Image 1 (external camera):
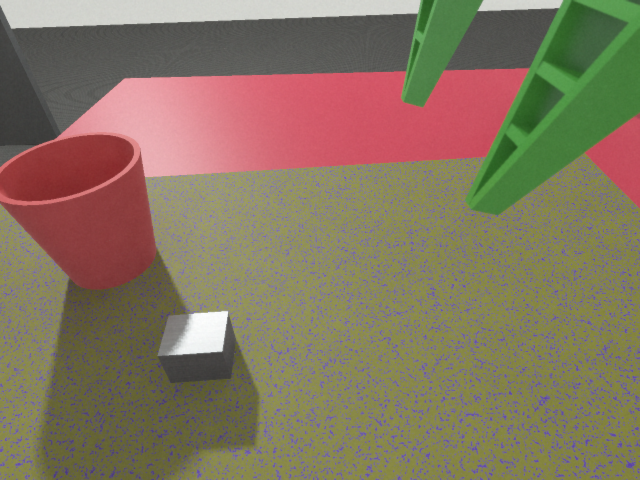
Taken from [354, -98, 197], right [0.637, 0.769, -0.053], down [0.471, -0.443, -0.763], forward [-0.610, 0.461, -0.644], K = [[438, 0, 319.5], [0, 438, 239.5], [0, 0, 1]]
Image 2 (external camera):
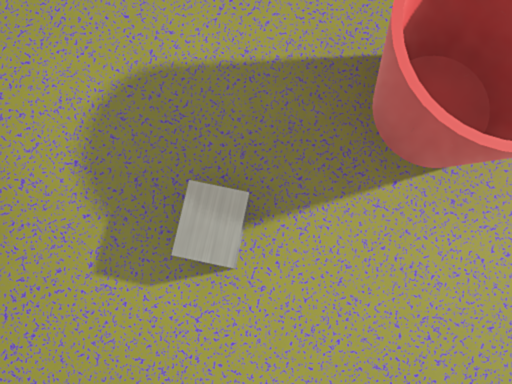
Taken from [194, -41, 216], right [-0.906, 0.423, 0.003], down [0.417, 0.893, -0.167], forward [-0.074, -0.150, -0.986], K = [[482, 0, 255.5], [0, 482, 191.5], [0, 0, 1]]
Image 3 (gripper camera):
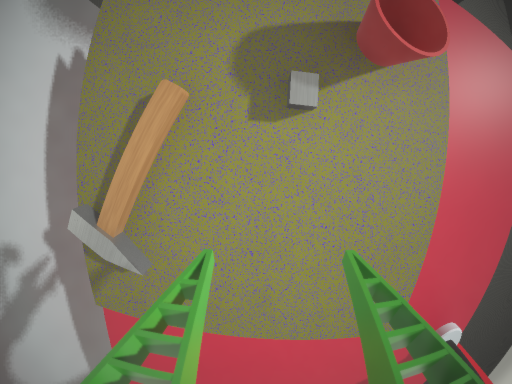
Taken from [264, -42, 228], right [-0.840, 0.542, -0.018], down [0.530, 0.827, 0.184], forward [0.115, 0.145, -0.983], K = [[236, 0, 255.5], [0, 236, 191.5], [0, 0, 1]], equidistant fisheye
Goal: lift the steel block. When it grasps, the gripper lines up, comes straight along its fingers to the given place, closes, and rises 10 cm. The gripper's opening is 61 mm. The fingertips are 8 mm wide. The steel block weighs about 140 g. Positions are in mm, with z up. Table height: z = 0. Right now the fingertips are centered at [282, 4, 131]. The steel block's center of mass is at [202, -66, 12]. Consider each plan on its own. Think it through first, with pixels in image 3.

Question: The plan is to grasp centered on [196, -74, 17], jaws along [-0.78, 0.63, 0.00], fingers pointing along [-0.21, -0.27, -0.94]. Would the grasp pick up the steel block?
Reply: Open fingertips: [270, 75] and [335, 85]
Their height above the table: 17 mm
Way in: clear.
The fingers overlap it by 9 mm from their tips.
Width at the pads: 25 mm
Once gripped, the pads press on it head-on.
Weight: about 140 g
Center of mass: [302, 91]
The pads can hold that.
Answer: Yes.

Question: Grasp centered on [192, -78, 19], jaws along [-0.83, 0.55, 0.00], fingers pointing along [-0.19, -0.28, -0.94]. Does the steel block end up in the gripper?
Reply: Open fingertips: [271, 72] and [337, 76]
Their height above the table: 19 mm
Way in: clear.
The fingers overlap it by 6 mm from their tips.
Width at the pads: 24 mm
Once gripped, the pads press on it head-on.
Weight: about 140 g
Center of mass: [302, 91]
The pads can hold that.
Answer: Yes.
